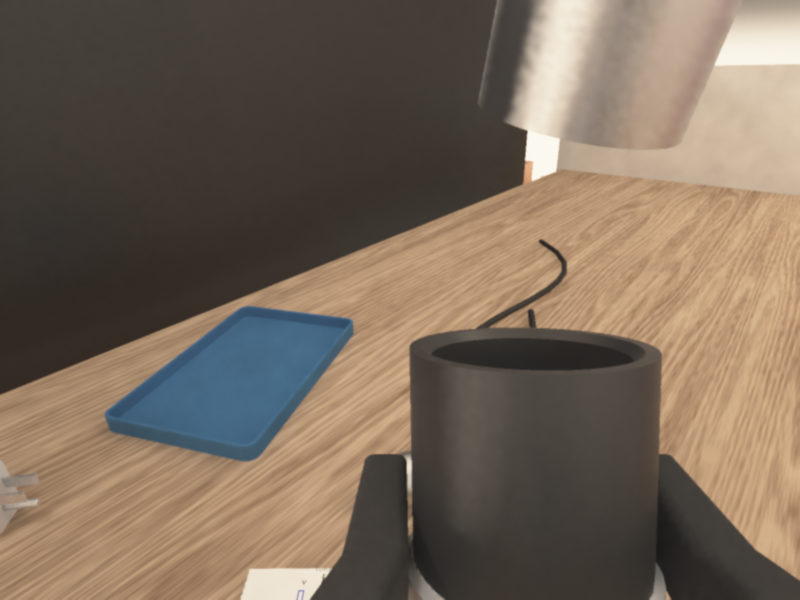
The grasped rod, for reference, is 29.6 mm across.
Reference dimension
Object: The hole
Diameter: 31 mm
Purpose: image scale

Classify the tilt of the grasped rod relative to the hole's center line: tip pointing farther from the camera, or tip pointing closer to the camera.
Farther
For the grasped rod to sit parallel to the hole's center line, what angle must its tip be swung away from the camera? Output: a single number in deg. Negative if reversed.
-26.2
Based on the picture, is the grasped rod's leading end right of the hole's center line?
Yes
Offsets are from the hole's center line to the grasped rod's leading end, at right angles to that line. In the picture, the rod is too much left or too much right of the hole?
Too much right
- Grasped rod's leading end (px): [576, 116]
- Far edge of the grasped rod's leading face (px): [584, 99]
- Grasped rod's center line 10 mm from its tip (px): [598, 42]
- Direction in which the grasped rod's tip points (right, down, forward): [-0.11, 0.82, 0.56]
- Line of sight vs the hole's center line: 79.4°
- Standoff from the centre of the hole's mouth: 35 mm
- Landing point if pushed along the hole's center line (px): [573, 347]
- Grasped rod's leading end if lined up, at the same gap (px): [528, 121]
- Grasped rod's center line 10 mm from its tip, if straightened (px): [577, 46]
